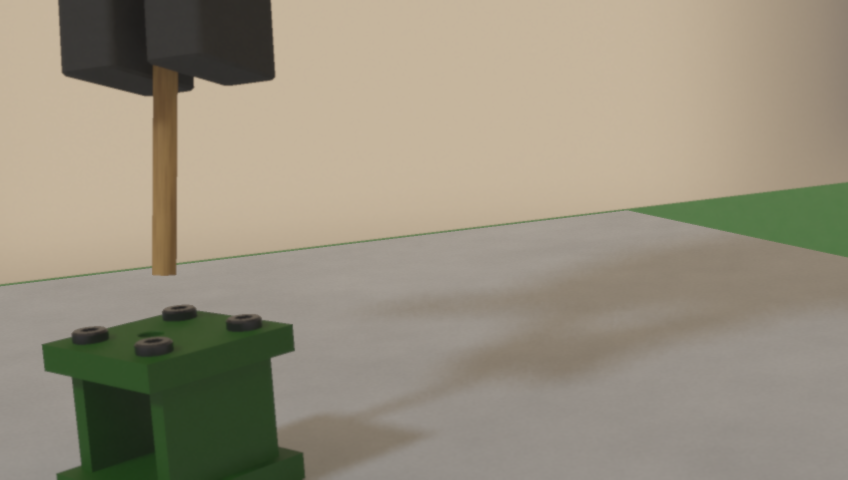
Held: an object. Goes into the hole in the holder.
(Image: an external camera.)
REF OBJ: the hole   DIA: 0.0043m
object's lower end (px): [164, 274]
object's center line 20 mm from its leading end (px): [164, 153]
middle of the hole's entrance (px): [151, 334]
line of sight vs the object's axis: 85 deg
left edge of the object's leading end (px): [151, 274]
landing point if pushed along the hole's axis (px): [169, 324]
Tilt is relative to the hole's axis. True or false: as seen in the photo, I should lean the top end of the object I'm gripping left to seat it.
True
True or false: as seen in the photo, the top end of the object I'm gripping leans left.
False
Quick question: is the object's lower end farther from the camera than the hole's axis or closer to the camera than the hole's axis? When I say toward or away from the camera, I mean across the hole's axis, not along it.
farther
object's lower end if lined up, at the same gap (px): [146, 283]
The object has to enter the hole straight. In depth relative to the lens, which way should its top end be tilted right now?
Toward the lens
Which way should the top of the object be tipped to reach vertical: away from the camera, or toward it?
toward
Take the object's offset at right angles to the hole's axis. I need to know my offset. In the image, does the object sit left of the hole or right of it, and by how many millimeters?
Right of it, 3.0 mm
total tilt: 8 deg
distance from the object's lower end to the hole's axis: 0.0070 m
